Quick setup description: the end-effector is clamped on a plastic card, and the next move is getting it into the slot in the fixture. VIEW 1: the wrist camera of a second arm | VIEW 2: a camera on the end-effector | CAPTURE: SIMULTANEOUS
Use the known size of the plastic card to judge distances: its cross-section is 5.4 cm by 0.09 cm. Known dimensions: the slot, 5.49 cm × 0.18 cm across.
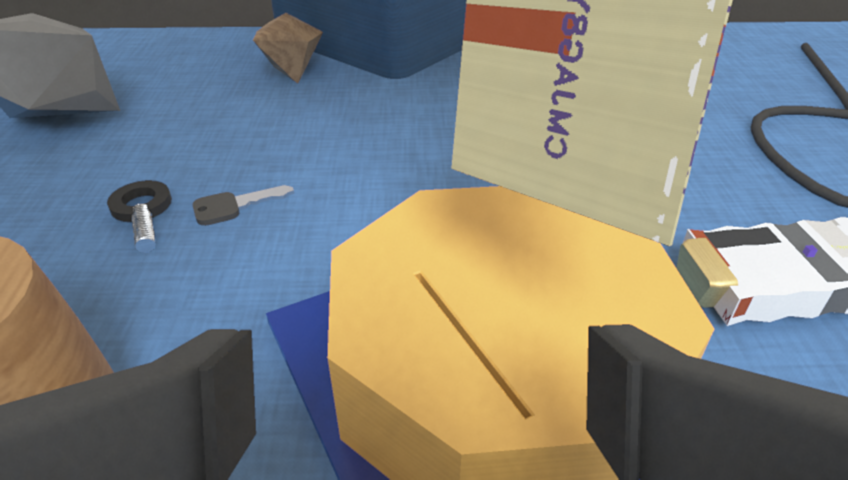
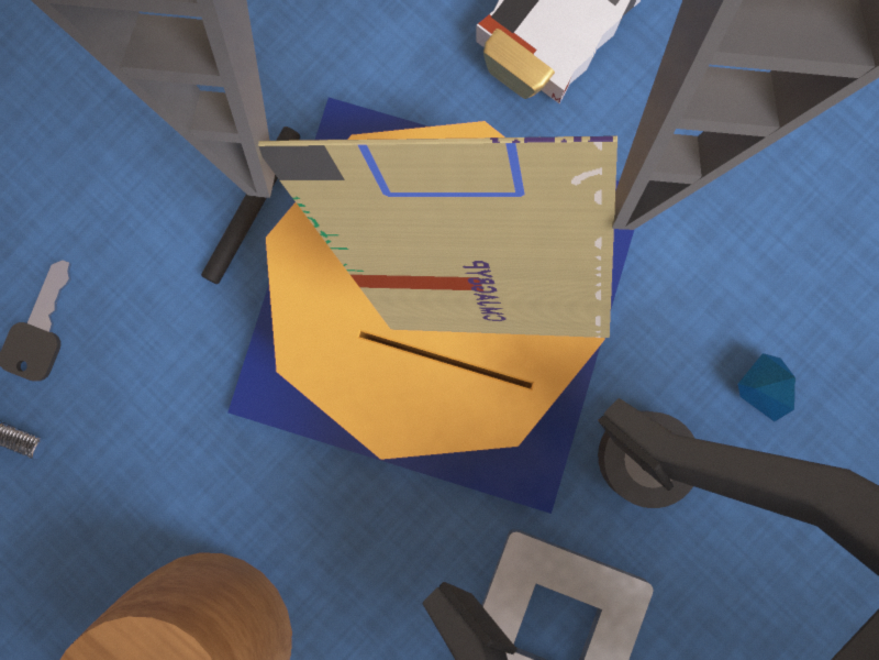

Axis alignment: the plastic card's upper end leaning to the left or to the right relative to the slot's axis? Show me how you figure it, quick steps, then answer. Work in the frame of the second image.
Leading end at (497, 332)
50 mm back along its center line: (465, 245)
If it were straight, that would be at (508, 313)
The difference has a component of 42.3 px to the left
At about 5.41 px/mm, that's 42.3 / 5.41 = 7.8 mm
Its upper end leans asin(7.8 / 50) = 9° that way, so its leading end points to the right
So: left

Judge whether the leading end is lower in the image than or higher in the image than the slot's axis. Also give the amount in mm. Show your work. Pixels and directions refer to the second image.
Leading end at (497, 332), slot at (445, 360)
Gap along the axis ≈ 46.9 mm
Pushed straight in, it lands at (490, 342)
Its miss has a component of 17.1 px toward the top of the picture
Scale that way ≈ 3.28 px/mm
Offset = 17.1 / 3.28 = 5.2 mm
So: 5.2 mm higher

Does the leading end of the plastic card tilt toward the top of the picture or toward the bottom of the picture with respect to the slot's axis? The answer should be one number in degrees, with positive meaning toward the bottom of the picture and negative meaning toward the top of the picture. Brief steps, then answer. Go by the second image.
Leading end at (497, 332)
50 mm back along its center line: (465, 245)
If it were straight, that would be at (508, 313)
The difference has a component of 69.2 px toward the top of the picture
At about 5.37 px/mm, that's 69.2 / 5.37 = 12.9 mm
Its upper end leans asin(12.9 / 50) = 15° that way, so its leading end points toward the bottom of the picture
So: +15

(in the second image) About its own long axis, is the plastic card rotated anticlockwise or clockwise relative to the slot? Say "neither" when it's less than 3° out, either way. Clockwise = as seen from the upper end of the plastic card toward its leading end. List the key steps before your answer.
Across its leading end, its midline runs from (396, 328) to (603, 336)
Matched to the slot, that would run from (401, 307) to (599, 358)
So it's rolled about 13° anticlockwise
So: anticlockwise

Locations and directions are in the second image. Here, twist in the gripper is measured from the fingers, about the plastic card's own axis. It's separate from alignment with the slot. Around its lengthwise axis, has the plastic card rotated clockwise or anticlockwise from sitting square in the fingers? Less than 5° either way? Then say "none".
none
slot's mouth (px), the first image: (466, 335)
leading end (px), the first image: (545, 201)
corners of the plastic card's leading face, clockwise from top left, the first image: (455, 170), (458, 170), (664, 243), (661, 244)
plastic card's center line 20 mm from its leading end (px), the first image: (560, 101)
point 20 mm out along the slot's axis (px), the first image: (470, 278)
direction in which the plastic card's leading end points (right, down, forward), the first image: [-0.07, 0.92, 0.38]
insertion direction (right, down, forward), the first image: [0.00, 0.78, 0.63]
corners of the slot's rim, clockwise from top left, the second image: (362, 331), (531, 382), (529, 388), (360, 337)
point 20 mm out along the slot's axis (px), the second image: (443, 357)
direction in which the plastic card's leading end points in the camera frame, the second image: [0.18, 0.32, 0.93]
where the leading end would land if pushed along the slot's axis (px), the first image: (521, 353)
